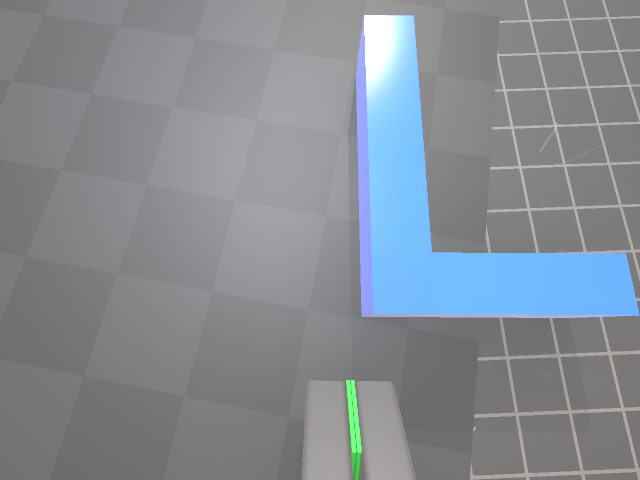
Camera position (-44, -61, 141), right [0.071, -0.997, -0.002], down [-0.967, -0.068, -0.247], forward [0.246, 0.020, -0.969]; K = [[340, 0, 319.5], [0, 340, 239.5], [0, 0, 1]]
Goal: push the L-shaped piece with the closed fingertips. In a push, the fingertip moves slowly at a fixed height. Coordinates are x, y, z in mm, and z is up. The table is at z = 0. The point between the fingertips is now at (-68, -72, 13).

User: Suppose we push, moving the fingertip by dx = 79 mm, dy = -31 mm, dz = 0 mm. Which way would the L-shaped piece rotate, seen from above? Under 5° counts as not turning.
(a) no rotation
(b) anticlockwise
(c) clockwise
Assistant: a
